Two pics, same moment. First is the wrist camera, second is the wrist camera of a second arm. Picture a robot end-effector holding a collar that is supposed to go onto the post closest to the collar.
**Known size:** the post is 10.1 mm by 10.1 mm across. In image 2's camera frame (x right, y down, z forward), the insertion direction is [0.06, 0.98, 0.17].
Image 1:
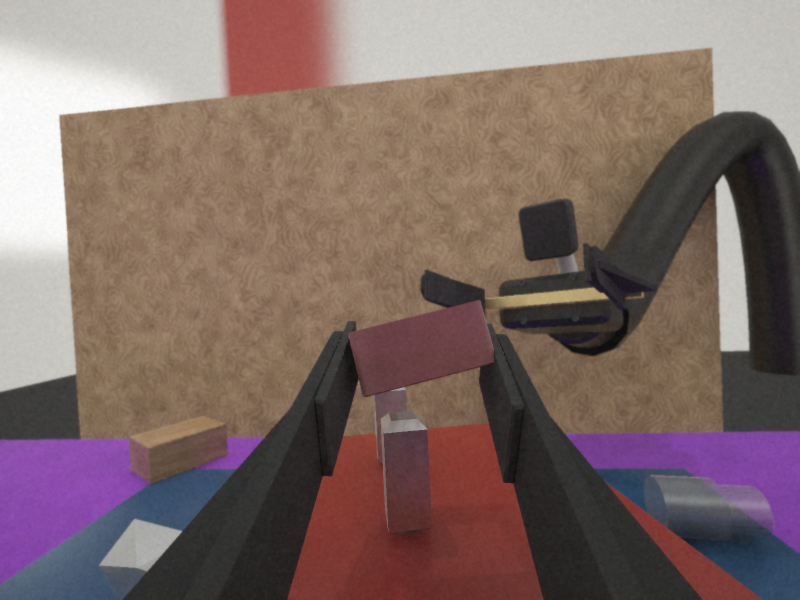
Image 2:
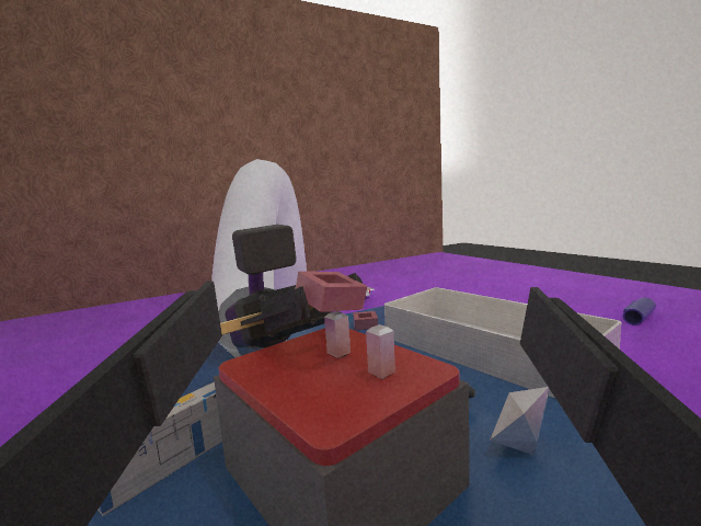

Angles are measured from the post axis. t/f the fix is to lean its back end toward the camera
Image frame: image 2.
false
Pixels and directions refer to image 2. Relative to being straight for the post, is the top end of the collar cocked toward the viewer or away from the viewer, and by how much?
Toward the viewer, 2°
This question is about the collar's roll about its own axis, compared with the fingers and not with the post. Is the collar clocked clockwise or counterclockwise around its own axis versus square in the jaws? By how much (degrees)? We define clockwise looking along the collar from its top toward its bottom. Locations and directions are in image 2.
5° counterclockwise
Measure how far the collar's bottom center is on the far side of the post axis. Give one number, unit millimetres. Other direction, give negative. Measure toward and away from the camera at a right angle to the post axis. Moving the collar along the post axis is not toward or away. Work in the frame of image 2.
-4.8
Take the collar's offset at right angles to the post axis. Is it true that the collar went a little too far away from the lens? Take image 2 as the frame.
No
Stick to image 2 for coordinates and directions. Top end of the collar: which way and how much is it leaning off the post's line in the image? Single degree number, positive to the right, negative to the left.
14°
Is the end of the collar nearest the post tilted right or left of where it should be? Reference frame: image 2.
left
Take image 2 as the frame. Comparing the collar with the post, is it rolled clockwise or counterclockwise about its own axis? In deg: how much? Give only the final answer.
3° clockwise
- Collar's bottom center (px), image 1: (424, 376)
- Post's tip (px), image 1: (402, 415)
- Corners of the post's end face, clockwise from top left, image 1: (388, 412), (413, 410), (416, 418), (391, 420)
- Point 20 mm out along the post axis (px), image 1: (398, 332)
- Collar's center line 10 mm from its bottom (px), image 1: (414, 336)
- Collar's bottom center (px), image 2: (328, 301)
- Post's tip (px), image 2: (336, 313)
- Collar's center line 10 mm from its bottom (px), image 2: (331, 285)
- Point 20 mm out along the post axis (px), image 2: (333, 280)
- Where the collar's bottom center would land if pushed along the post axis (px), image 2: (329, 316)
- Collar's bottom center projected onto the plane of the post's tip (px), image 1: (426, 411)
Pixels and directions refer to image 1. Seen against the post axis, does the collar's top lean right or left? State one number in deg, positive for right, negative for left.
-12
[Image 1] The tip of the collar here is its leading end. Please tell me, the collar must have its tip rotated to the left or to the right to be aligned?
To the left.
